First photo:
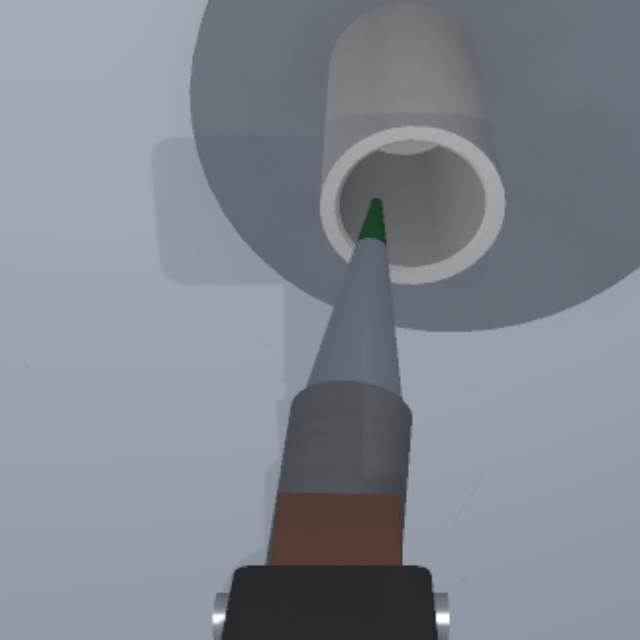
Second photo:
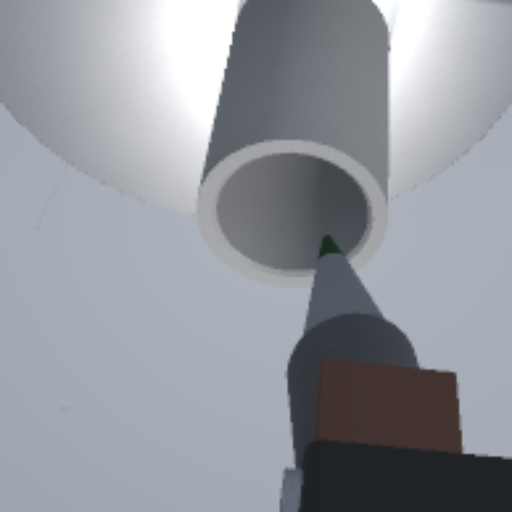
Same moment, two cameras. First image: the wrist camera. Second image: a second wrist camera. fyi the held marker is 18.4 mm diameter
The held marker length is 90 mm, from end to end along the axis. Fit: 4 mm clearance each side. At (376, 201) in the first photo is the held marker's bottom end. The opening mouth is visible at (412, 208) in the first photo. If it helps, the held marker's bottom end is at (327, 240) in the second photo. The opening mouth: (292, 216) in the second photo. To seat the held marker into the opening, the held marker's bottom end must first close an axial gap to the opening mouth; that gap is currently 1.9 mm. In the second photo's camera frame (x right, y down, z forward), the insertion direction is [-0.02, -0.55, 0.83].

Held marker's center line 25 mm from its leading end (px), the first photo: (363, 314)
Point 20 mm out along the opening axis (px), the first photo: (417, 272)
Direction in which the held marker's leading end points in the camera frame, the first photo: [0.08, -0.76, 0.64]
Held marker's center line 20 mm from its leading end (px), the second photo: (337, 293)
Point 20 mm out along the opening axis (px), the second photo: (283, 296)
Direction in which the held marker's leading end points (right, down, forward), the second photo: [-0.15, -0.31, 0.94]
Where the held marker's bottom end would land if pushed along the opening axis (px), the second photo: (328, 232)
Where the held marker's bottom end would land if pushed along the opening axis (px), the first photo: (376, 195)
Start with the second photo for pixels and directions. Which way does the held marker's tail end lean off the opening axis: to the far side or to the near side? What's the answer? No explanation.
Near side
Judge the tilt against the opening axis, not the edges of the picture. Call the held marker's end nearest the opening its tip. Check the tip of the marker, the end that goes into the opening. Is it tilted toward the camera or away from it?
Away from it
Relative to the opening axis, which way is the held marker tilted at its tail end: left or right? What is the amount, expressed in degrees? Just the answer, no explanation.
6° right
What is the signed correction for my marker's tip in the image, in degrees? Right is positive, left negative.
6°
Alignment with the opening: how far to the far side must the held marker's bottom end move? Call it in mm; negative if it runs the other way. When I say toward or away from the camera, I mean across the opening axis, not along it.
-2.9
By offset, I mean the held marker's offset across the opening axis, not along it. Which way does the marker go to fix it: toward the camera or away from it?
Toward the camera, 2.9 mm.
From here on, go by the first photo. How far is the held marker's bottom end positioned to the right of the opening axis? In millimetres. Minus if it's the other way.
-6.4
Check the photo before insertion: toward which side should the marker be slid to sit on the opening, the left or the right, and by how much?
The right, 6.4 mm
